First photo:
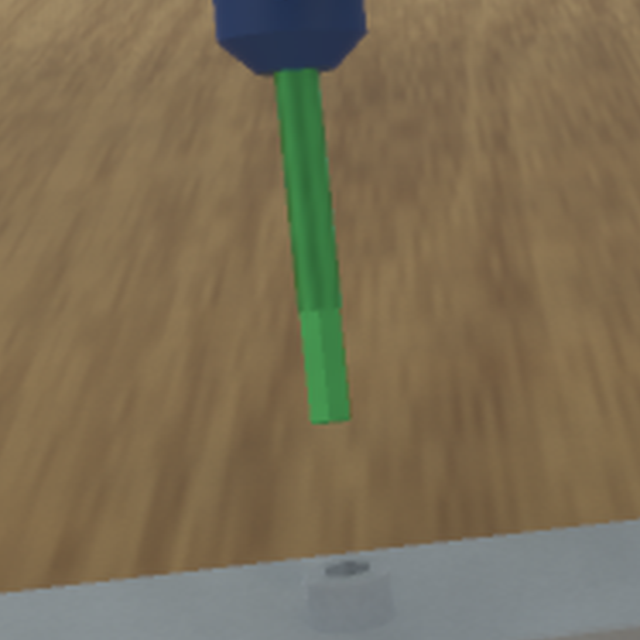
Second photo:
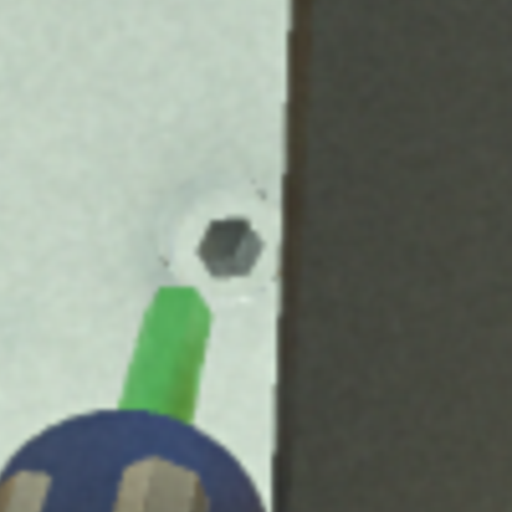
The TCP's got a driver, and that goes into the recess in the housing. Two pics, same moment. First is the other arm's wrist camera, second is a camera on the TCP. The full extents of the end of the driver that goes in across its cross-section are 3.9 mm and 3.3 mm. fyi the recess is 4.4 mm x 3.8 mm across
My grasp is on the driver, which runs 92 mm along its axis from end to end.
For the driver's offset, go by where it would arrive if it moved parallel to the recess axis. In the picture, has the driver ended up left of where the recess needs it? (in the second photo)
Yes
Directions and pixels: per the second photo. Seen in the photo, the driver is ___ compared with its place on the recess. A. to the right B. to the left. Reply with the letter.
B
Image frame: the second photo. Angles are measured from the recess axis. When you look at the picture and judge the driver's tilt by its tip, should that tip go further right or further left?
The tip should go further left.
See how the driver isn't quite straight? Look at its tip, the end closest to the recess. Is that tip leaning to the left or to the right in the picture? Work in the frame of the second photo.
Right
